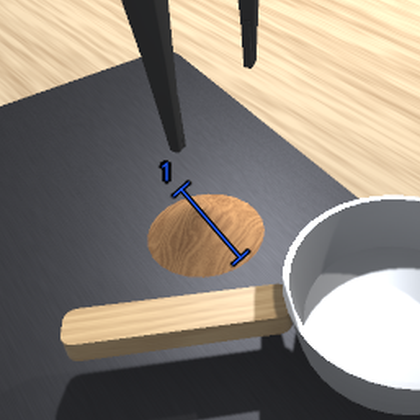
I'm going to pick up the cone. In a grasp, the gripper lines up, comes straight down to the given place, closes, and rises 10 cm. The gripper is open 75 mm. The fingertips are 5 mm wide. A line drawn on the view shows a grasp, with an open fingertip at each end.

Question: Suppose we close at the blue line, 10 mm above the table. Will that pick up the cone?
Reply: No.
